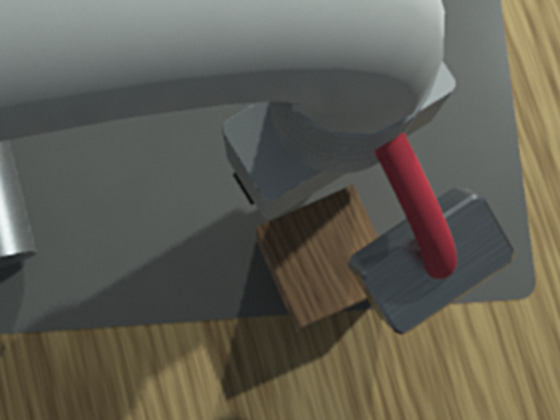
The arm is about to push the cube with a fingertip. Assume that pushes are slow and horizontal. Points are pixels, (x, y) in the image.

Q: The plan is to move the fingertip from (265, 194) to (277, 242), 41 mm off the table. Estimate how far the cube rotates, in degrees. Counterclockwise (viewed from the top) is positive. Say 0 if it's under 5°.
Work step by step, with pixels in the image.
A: In the image, it goes mostly down.
The center of mass is at (323, 259).
The push's line passes left of the center of mass.
Pushing down, left of the center of mass, turns it counterclockwise.
Answer: 16
